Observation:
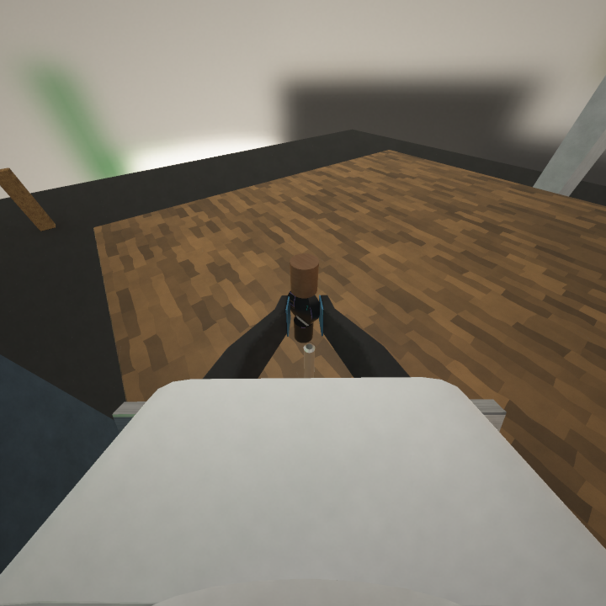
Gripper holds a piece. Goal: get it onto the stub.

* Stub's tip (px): [309, 346]
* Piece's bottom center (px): [303, 335]
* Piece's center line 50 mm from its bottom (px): [304, 288]
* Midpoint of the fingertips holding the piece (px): [304, 307]
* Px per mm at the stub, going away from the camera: 1.0
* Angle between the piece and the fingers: 67°
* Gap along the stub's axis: 7.4 mm
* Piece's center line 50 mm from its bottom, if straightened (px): [302, 291]
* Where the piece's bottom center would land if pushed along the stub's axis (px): [303, 341]
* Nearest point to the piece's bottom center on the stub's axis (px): [309, 341]

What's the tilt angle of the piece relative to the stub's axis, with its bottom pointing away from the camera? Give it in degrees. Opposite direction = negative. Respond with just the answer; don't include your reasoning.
-3

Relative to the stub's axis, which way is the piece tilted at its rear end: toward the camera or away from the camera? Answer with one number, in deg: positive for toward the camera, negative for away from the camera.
-3

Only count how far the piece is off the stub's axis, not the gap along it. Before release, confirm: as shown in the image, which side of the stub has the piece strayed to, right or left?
Left

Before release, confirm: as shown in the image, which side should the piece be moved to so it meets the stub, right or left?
Right

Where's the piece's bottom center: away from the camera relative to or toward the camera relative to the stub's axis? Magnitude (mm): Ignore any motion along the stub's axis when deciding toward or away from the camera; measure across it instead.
Away, 5.6 mm

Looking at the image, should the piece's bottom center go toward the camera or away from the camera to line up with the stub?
Toward
